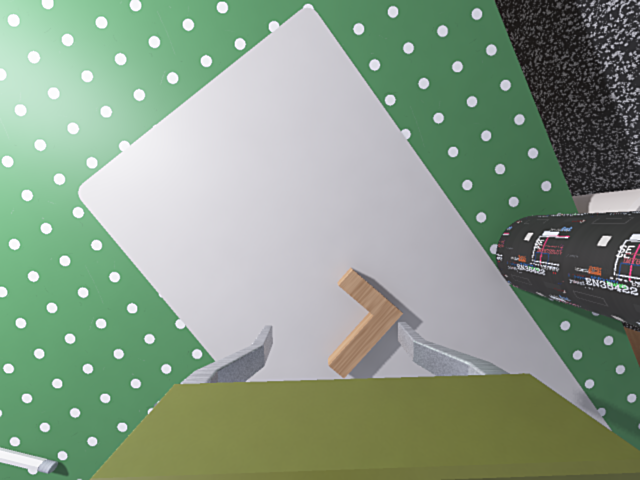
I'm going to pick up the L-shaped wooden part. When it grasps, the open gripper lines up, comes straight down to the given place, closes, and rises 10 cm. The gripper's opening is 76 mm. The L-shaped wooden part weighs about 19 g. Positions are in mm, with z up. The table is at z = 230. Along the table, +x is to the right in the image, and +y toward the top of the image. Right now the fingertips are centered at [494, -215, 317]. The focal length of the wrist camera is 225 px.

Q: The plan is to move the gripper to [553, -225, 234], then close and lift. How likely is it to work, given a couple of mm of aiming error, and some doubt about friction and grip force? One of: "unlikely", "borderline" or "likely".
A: likely

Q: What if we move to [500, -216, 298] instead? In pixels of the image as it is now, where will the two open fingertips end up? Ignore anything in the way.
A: [287, 321] and [397, 319]

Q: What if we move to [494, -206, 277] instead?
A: [282, 297] and [380, 295]
